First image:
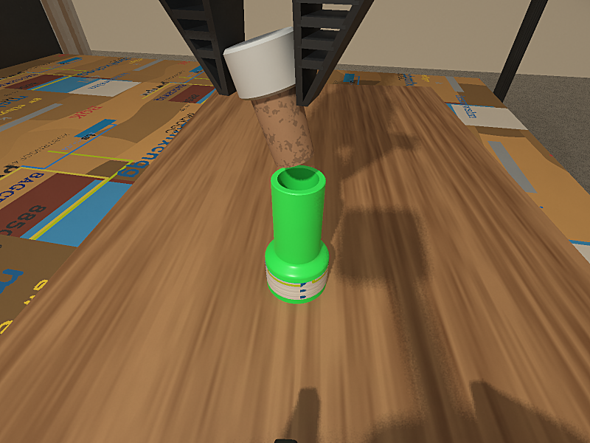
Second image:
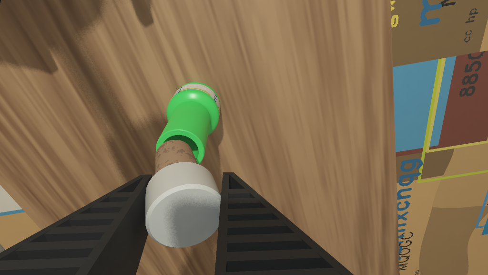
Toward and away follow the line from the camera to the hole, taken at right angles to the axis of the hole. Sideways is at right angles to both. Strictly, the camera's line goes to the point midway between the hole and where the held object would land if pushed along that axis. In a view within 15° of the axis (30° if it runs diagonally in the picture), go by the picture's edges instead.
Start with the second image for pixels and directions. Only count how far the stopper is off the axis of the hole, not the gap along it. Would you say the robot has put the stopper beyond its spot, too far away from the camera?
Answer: No

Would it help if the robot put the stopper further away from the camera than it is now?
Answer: Yes

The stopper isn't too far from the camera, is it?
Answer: No, it isn't.

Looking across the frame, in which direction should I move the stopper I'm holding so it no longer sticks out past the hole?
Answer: To the right.

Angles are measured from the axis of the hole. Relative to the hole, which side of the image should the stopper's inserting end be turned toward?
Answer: Right

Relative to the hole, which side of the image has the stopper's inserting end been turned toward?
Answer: Left

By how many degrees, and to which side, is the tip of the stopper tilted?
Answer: 14.6° to the left

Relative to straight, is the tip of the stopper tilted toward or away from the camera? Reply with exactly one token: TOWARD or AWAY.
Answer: AWAY

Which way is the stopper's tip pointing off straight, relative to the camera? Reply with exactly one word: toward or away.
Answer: away
